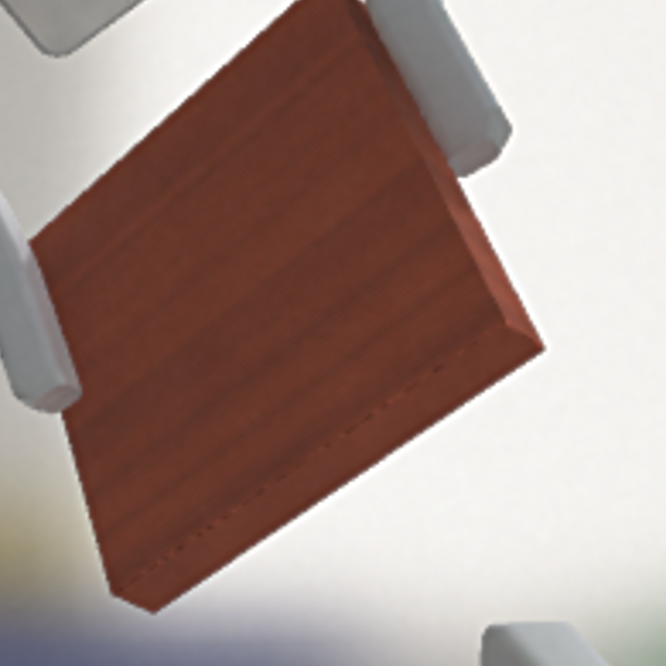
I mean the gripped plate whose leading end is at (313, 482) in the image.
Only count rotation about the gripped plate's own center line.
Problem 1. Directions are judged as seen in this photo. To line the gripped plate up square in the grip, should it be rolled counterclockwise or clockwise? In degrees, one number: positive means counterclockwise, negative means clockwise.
-12
